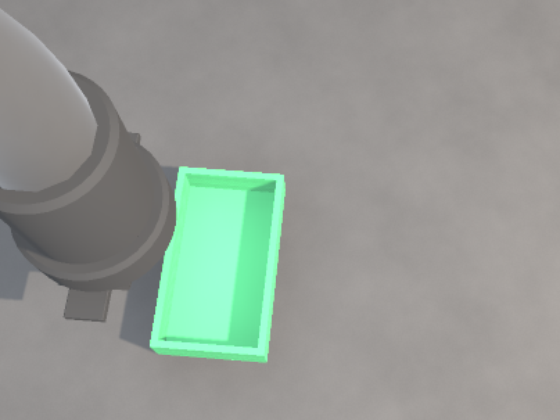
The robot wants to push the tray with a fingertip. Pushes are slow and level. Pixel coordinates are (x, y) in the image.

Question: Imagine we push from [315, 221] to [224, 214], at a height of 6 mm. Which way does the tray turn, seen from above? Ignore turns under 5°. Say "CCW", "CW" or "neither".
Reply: CCW
